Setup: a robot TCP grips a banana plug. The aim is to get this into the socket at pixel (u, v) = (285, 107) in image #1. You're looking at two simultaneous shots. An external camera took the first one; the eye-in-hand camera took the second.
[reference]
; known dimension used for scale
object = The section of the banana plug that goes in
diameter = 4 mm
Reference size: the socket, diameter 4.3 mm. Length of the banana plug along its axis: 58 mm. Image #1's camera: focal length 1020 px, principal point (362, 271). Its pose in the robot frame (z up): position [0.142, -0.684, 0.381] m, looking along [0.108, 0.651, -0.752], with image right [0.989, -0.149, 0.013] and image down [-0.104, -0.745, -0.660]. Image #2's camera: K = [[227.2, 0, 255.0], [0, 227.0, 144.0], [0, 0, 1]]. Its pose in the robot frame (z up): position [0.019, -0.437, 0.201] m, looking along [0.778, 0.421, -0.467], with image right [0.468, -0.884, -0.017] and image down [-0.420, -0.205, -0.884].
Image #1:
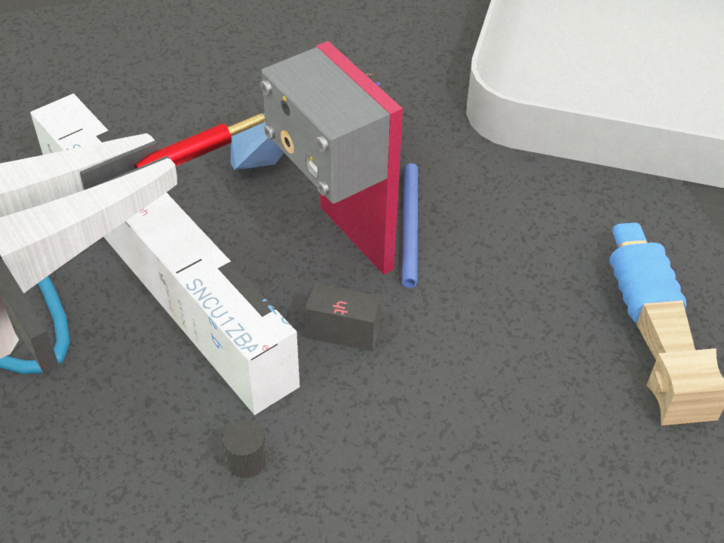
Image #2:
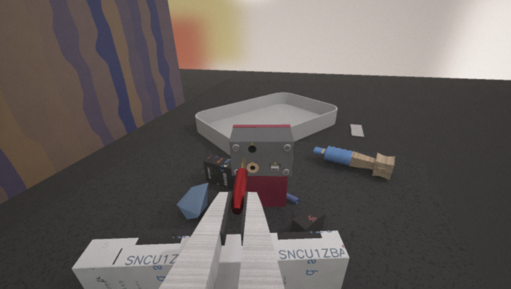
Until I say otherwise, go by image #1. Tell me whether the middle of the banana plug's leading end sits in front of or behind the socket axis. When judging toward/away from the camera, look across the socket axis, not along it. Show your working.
Image #1: tip at (263, 117), socket at (285, 107)
Image #2: tip at (243, 160), socket at (252, 149)
Let g be the gap along the axis, d the offset away from image #1's camera, and s the offset downward in image #1
s ≈ 0.1 mm
In image #1 it looks 9.8 mm out along the axis: 0.92 g + 0.38 d = 9.8
In image #2 it looks -6.1 mm across the axis (right is positive): -0.65 d + 0.76 s = -6.1
Solving: g = 6.7 mm, d = 9.5 mm
Answer: behind
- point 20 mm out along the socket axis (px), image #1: (243, 125)
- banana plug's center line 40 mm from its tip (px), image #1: (178, 153)
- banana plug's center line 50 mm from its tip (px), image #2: (238, 201)
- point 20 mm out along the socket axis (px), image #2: (251, 161)
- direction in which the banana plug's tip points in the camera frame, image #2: [0.03, -0.46, 0.89]
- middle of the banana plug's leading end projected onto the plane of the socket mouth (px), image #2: (244, 155)
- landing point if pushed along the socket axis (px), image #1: (277, 111)
